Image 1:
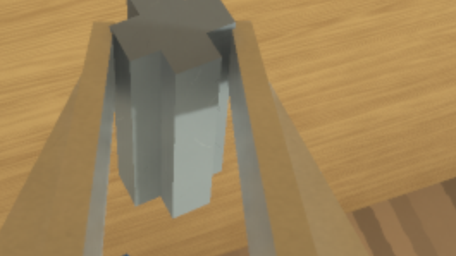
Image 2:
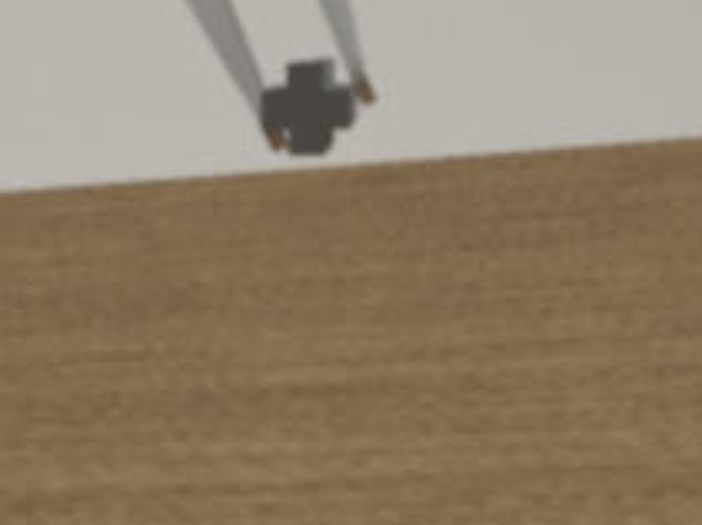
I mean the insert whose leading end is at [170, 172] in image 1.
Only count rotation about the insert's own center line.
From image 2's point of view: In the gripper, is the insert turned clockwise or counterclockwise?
clockwise

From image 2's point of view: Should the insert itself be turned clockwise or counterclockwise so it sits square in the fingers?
counterclockwise

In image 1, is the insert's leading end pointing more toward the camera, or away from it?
away

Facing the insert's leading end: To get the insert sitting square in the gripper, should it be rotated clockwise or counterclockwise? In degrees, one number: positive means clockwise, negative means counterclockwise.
-25
